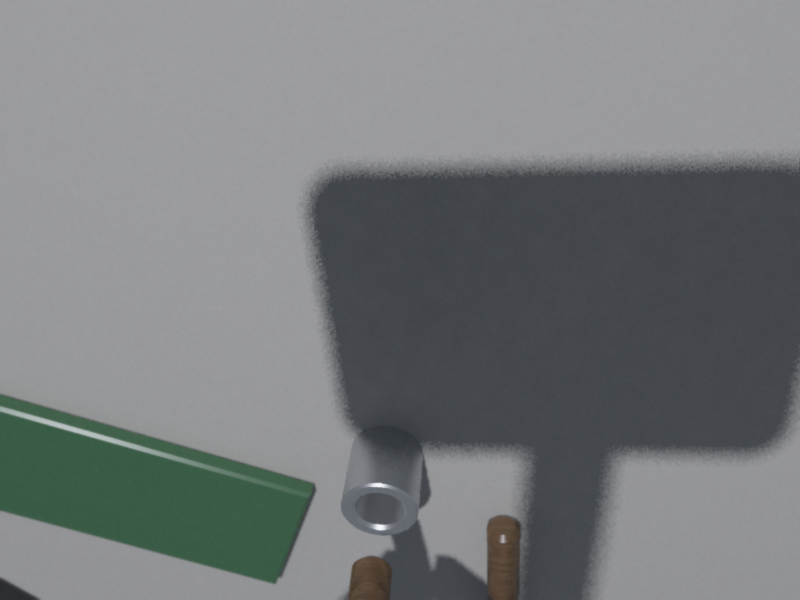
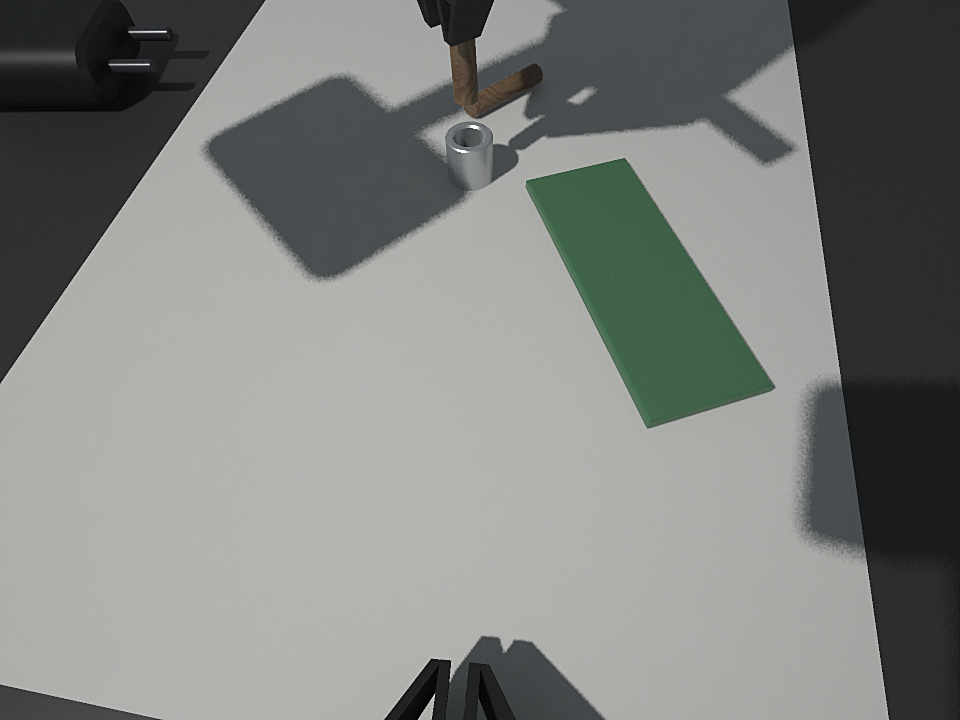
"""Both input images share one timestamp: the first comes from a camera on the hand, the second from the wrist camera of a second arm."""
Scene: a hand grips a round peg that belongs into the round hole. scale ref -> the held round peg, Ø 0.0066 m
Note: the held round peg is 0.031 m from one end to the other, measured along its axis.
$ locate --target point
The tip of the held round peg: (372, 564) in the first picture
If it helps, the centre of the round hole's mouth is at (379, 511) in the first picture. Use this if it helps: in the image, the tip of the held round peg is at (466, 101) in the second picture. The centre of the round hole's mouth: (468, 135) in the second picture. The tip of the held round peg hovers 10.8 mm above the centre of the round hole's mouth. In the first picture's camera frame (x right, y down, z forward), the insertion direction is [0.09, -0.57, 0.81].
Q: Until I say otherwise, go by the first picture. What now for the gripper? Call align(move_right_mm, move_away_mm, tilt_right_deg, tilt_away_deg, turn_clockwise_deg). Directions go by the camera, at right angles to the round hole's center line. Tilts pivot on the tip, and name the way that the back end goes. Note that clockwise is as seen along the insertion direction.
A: align(-0.1, 0.2, -1, 1, 0)
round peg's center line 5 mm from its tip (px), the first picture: (369, 591)
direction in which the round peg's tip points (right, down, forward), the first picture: [0.06, -0.57, 0.82]
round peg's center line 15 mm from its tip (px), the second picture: (462, 47)
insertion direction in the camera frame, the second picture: [0.01, 0.53, 0.85]
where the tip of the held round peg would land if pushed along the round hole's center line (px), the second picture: (468, 135)
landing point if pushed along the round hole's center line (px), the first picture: (379, 511)
